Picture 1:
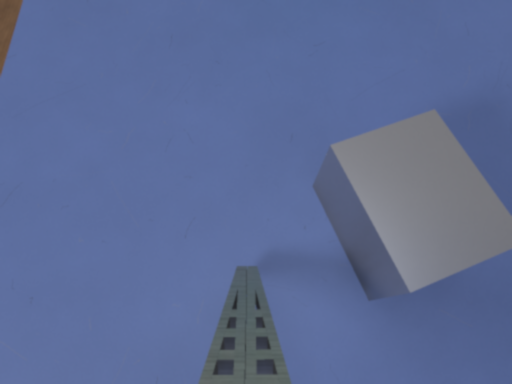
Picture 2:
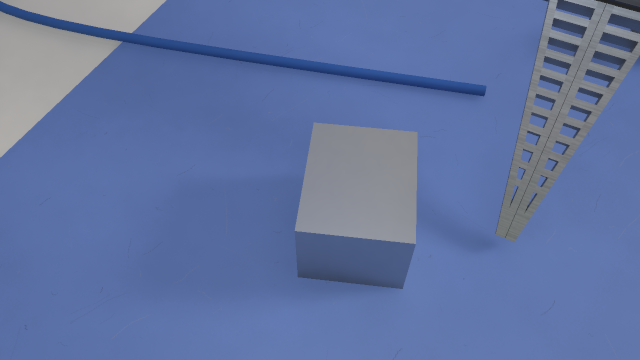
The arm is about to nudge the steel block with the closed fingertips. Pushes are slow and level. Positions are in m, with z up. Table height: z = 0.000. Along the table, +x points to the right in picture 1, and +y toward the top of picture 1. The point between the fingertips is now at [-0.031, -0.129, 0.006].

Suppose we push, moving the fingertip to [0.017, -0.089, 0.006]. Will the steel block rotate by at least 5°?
Yes

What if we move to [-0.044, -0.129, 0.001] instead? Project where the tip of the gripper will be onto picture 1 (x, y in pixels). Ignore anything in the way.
[216, 274]

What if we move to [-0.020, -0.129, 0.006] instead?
[272, 272]

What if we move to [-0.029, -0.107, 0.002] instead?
[250, 225]
